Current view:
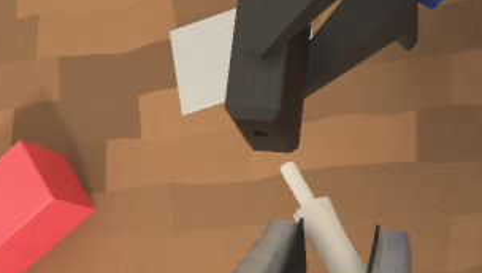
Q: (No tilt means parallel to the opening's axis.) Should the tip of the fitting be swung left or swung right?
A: It should be swung right.
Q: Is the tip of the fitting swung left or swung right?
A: It's swung left.
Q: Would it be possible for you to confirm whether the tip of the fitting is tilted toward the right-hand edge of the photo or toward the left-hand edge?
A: It is tilted toward the left-hand edge.
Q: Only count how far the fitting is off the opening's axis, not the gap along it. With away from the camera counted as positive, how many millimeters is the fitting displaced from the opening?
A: -30.7 mm
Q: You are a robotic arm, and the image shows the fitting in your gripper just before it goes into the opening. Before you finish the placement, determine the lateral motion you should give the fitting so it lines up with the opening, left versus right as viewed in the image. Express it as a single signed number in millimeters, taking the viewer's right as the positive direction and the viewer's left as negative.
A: -7.0 mm
